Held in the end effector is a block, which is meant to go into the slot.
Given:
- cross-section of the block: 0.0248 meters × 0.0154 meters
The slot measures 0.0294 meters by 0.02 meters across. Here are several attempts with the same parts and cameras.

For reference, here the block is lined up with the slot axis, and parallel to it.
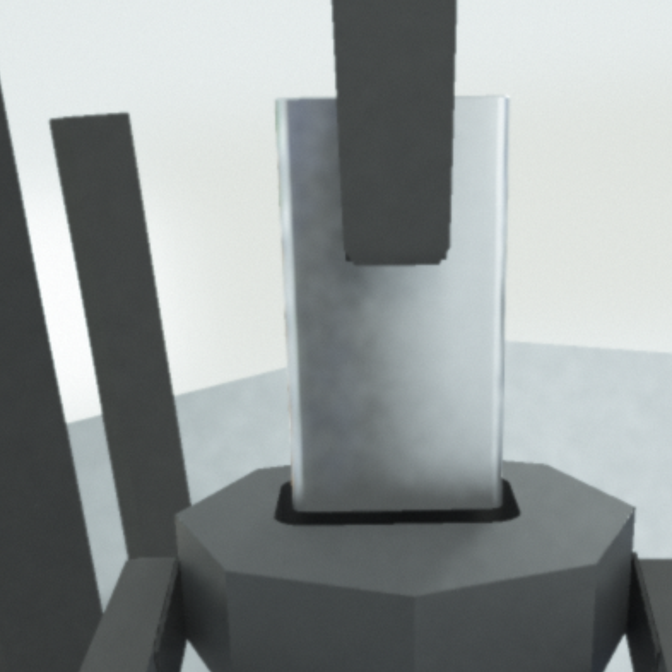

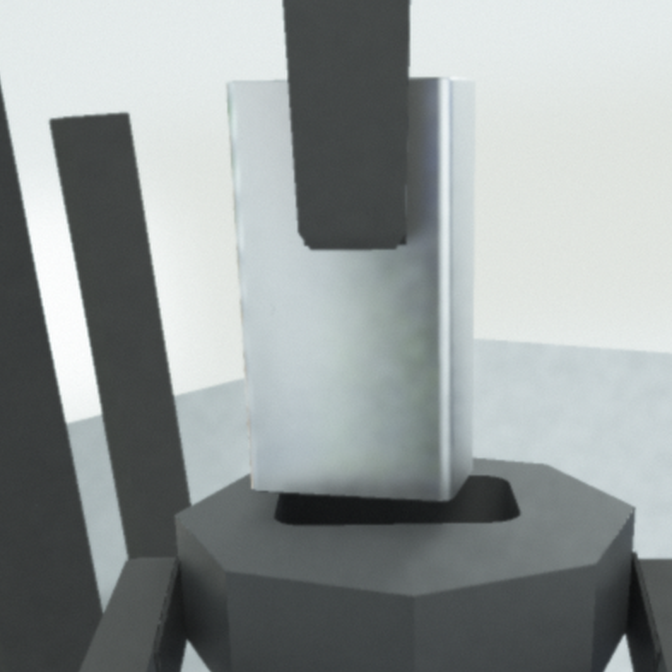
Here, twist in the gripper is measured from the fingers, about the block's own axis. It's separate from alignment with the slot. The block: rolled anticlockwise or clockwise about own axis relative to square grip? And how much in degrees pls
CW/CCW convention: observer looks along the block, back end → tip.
clockwise, 12.6°
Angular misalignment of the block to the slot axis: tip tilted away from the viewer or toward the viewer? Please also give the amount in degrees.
toward, 0.1°
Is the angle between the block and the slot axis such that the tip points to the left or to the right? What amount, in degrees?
right, 0.2°
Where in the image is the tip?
(364, 479)
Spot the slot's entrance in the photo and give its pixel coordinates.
(396, 499)

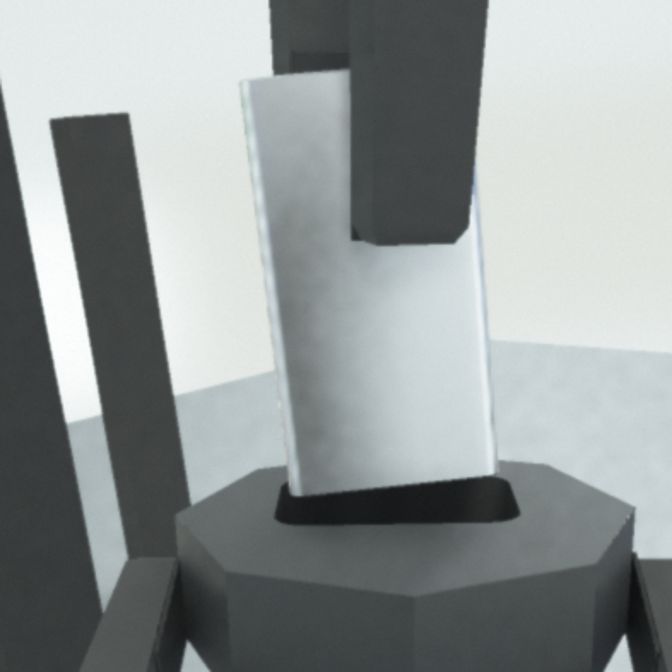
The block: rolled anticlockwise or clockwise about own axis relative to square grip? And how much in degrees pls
clockwise, 17.0°
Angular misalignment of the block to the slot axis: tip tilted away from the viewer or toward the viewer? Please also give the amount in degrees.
toward, 3.5°
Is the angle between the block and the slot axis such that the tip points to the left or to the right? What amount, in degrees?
right, 4.7°
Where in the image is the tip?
(391, 473)
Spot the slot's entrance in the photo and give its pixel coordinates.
(396, 499)

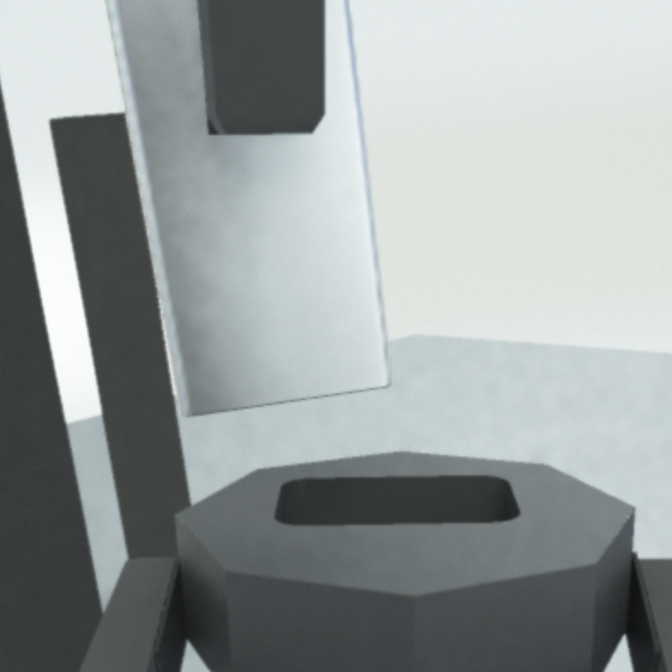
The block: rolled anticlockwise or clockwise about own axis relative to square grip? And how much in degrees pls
clockwise, 5.9°
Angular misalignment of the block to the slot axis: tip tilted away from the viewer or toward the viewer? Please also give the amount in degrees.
away, 0.9°
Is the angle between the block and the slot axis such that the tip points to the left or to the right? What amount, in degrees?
right, 5.5°
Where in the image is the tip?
(282, 388)
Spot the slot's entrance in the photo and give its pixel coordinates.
(396, 499)
